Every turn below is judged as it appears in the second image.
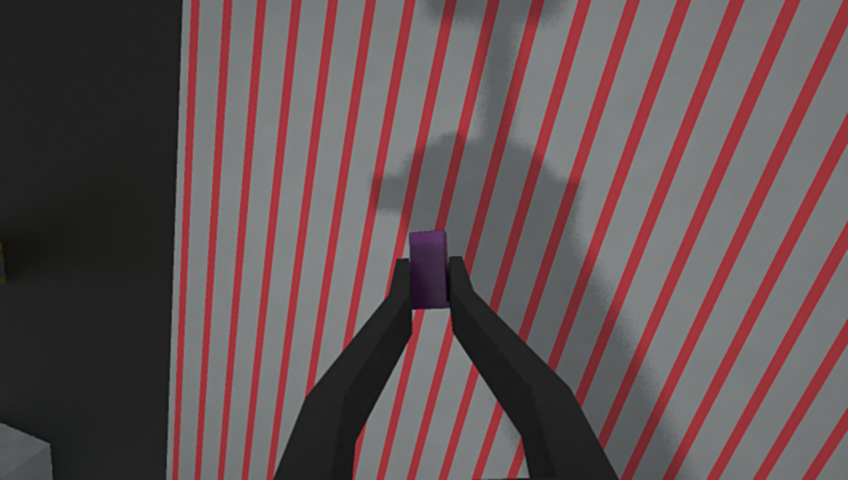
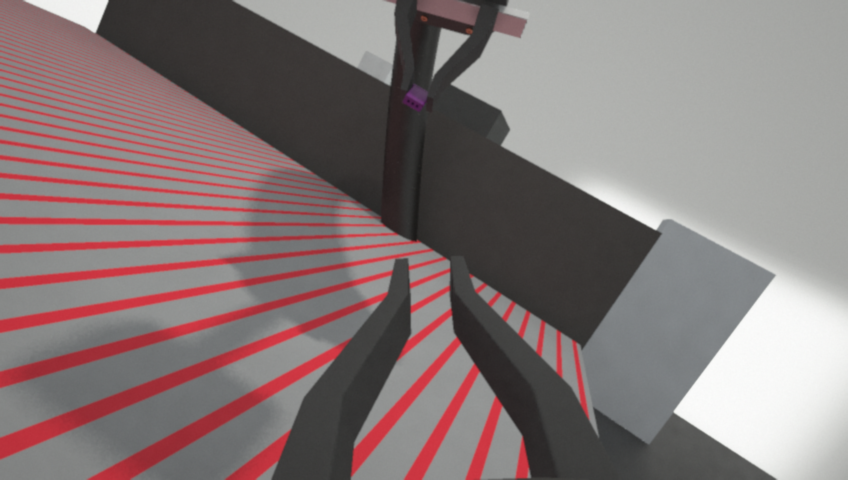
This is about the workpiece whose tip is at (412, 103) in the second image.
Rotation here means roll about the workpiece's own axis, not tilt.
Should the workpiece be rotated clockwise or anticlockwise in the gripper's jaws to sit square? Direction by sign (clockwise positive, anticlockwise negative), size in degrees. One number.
-15
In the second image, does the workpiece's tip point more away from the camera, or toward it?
Toward
